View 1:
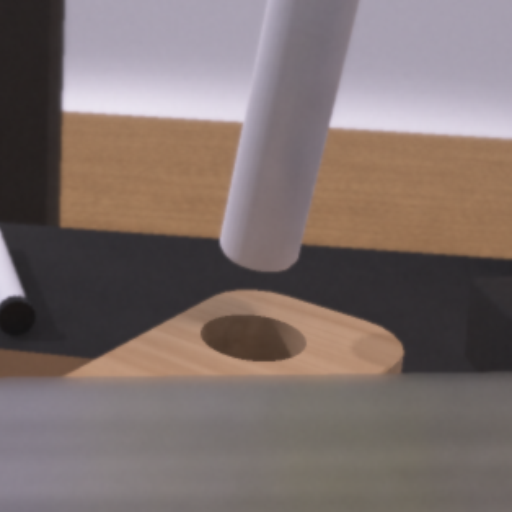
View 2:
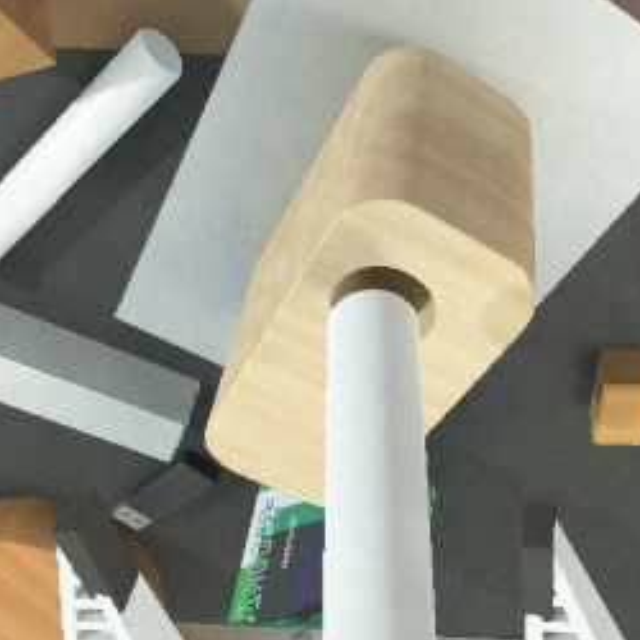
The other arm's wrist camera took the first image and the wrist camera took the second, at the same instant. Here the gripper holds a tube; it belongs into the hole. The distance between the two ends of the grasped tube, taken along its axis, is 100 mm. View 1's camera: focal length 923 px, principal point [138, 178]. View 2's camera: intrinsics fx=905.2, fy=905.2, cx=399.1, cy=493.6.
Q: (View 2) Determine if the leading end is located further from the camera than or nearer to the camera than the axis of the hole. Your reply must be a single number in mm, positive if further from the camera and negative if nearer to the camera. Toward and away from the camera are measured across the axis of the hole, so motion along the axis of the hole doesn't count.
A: -7
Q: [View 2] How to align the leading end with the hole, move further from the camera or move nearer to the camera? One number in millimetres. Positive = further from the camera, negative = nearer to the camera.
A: 7
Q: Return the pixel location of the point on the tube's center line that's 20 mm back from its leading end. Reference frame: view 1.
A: [283, 136]
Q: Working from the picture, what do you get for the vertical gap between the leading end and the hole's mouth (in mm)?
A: 11
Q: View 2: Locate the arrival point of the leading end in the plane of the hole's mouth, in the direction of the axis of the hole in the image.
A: [380, 270]
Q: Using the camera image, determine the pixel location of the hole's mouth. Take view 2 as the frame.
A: [382, 310]
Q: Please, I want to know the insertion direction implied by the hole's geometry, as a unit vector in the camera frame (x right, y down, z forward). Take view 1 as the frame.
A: [-0.05, 0.96, 0.28]
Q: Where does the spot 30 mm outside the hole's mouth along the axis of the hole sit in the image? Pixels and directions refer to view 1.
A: [269, 146]
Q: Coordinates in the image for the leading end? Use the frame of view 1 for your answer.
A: [257, 253]
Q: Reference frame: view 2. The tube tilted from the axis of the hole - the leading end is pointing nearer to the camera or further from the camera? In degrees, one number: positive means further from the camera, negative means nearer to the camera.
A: -7
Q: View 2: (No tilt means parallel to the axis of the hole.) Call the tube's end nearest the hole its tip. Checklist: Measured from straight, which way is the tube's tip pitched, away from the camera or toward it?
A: The tip is pitched 7° toward the camera.
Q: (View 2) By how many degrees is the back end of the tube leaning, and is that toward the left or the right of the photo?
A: 7°, toward the right.
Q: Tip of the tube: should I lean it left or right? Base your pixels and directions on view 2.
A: Right.
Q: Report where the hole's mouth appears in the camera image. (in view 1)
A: [253, 336]
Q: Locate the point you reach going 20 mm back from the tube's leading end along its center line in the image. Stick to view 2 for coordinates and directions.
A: [375, 436]
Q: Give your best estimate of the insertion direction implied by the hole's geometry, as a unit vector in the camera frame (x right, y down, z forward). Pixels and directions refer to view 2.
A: [0.08, -0.77, 0.64]
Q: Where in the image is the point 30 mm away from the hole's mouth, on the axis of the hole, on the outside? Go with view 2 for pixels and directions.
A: [361, 456]
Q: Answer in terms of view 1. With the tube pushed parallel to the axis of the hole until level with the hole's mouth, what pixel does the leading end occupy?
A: [252, 317]
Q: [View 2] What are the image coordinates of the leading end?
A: [373, 318]
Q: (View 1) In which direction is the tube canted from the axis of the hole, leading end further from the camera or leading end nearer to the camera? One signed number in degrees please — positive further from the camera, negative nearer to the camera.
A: 7
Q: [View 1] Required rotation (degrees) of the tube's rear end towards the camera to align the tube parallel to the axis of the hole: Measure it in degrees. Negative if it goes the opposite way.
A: -7
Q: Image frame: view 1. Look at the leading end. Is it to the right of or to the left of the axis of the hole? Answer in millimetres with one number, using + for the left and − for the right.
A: 0
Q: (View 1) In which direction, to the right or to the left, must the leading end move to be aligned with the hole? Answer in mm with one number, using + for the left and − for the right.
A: 0
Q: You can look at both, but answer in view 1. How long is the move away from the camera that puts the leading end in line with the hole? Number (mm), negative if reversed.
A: -7
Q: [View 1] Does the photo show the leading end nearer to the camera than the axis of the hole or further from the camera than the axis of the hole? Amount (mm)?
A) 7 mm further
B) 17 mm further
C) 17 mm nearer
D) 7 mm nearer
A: A
